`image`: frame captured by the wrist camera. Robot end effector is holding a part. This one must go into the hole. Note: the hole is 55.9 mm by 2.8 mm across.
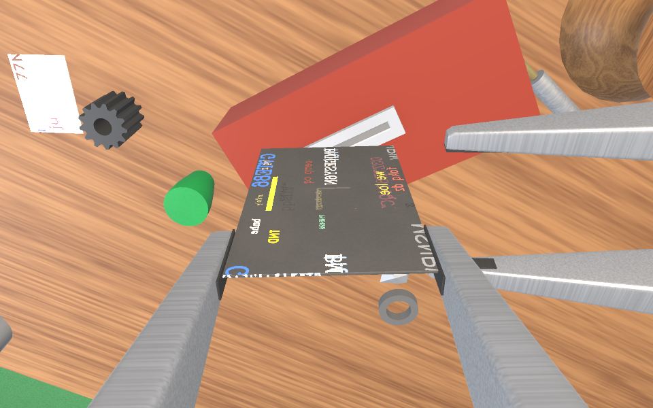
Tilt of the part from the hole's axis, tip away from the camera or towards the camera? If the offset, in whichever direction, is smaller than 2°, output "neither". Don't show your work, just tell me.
neither

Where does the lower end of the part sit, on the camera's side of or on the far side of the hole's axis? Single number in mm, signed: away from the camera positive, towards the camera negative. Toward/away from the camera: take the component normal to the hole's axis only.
-5.2

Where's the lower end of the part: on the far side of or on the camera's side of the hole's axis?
Camera's side

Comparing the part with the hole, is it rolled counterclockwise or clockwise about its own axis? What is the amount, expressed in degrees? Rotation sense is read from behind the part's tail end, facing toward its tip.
Clockwise, 26°

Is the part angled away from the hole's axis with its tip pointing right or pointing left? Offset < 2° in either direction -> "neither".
Left

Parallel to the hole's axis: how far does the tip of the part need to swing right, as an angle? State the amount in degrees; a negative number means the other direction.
3

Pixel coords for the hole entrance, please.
(328, 152)

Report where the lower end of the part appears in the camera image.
(327, 147)

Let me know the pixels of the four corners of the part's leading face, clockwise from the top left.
(264, 148), (389, 145), (389, 147), (265, 150)

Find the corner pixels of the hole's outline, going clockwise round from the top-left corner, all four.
(270, 176), (387, 122), (390, 128), (274, 181)

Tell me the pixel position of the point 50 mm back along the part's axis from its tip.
(328, 206)

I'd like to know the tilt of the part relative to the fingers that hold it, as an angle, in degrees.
0°

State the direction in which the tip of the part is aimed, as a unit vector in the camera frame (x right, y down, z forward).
[0.00, -0.49, 0.87]

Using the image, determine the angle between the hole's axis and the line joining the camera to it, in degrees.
22°

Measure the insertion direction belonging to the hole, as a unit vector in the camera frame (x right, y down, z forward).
[0.04, -0.49, 0.87]

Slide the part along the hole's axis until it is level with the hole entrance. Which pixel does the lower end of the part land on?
(328, 141)

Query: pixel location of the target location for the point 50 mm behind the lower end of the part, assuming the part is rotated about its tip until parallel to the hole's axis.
(321, 206)

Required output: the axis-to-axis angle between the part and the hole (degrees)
3°
